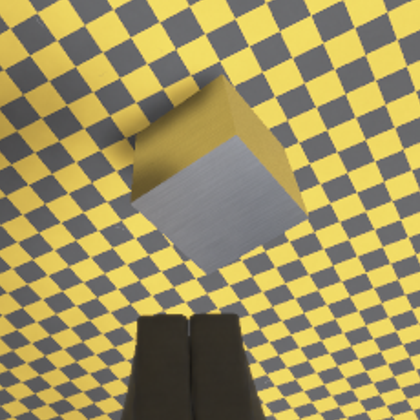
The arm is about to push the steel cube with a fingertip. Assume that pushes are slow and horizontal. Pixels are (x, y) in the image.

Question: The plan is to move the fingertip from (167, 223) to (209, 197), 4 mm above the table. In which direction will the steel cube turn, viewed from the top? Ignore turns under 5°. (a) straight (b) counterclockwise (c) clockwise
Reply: b
